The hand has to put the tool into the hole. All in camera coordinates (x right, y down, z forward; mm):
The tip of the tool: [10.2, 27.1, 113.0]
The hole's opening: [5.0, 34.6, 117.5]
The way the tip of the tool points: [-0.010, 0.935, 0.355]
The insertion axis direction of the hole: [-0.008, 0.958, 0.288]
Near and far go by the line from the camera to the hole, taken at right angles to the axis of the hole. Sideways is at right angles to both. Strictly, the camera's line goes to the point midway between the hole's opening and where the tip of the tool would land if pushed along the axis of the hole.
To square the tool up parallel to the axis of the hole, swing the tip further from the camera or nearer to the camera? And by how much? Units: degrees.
nearer, 4.0°
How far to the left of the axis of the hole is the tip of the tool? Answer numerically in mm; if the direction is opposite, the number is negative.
-5.2
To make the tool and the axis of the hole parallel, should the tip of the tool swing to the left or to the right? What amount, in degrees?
right, 0.4°
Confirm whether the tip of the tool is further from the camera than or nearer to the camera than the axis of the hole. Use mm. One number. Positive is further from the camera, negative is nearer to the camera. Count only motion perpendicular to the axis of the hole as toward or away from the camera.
-1.6
